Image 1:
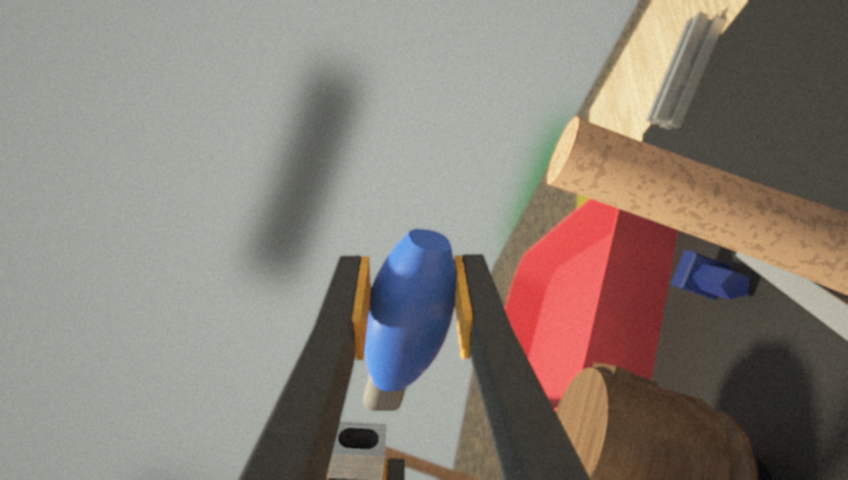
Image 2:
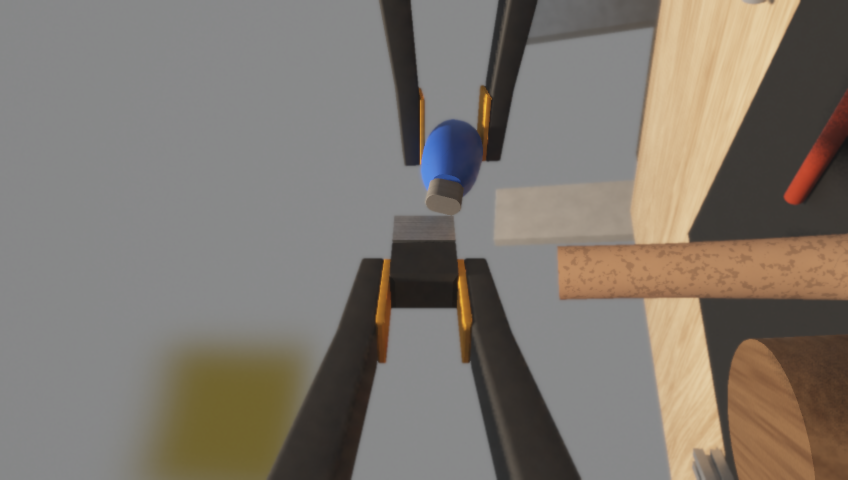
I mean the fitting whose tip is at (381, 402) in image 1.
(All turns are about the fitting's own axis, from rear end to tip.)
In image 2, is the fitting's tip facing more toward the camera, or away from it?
toward

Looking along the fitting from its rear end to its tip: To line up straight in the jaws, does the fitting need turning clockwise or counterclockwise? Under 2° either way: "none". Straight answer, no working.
clockwise

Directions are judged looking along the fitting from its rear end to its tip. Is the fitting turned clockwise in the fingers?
no

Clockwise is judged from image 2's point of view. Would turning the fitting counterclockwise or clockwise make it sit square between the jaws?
counterclockwise
